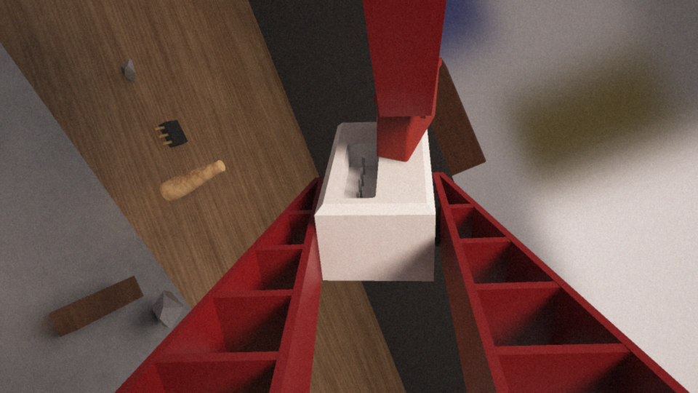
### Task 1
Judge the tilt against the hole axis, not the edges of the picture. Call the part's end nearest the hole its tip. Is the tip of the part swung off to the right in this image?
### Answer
No.

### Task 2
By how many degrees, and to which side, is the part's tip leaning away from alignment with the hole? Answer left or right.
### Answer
3 degrees, left

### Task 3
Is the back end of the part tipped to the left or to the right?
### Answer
right

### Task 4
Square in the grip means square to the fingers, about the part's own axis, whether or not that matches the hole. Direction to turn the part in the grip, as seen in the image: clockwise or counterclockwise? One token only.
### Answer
counterclockwise

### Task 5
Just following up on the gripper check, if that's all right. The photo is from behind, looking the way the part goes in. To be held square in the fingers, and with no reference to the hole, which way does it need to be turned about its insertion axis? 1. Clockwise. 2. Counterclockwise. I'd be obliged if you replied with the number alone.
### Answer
2

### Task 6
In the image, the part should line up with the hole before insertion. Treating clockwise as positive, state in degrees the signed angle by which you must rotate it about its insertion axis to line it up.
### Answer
-18°

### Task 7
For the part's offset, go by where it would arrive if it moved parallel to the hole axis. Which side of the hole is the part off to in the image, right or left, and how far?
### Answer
Right, 13 mm

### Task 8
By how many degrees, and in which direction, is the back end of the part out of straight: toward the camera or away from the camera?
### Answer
4°, toward the camera

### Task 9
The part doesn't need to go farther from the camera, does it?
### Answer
No, it doesn't.
